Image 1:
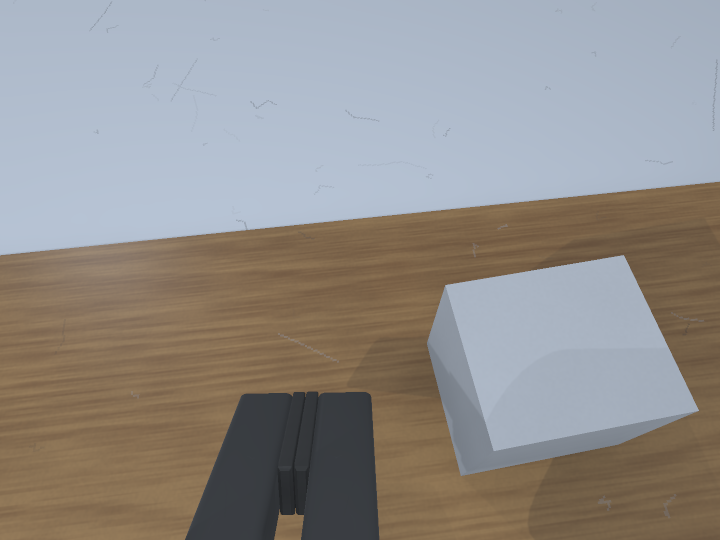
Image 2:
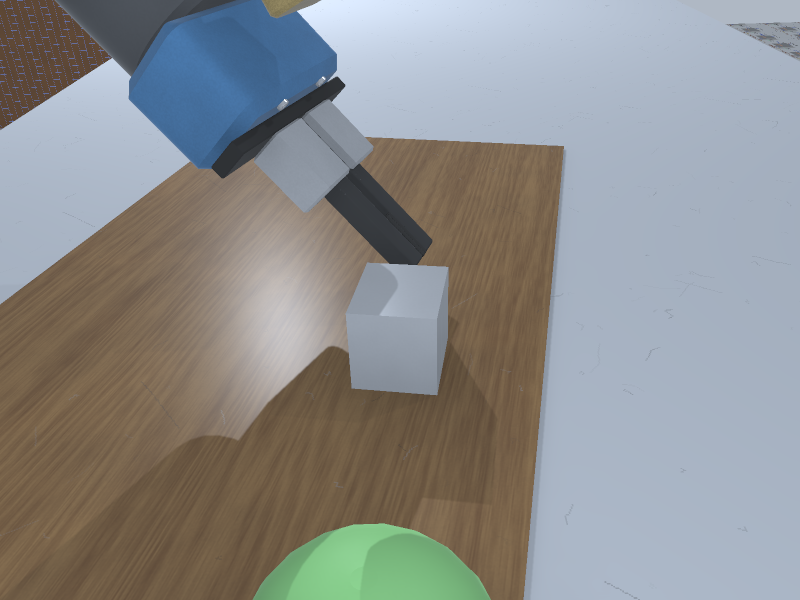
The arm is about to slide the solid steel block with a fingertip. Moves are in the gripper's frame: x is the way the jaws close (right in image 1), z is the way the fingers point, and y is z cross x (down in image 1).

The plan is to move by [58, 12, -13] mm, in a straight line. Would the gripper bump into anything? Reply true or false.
true

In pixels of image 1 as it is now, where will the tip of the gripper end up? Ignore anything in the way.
[628, 506]

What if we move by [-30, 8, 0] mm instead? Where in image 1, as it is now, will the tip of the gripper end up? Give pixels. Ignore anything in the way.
[156, 450]

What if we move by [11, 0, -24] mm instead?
[368, 497]

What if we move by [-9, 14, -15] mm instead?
[252, 528]
